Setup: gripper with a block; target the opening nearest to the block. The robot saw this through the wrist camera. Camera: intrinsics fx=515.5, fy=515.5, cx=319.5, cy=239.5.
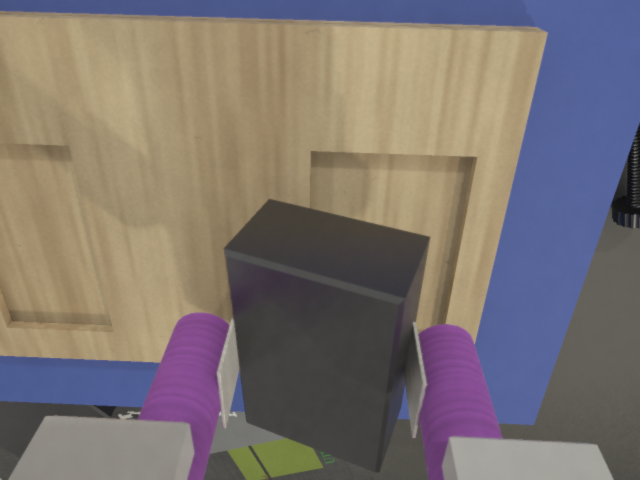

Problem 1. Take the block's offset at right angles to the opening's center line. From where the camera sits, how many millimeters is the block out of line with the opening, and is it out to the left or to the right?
11.1 mm, to the left
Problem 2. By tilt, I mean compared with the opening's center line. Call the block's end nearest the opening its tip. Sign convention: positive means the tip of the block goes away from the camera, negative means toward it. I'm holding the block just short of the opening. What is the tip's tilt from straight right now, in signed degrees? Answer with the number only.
-4
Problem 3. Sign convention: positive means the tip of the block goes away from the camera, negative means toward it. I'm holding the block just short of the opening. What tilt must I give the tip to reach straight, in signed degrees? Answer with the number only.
4
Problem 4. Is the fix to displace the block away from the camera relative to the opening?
No
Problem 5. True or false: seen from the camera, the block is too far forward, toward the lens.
False
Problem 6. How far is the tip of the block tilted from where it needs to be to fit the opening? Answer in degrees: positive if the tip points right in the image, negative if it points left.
+21°
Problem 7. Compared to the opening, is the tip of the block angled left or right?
Right.
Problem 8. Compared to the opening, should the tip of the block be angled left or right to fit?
Left.
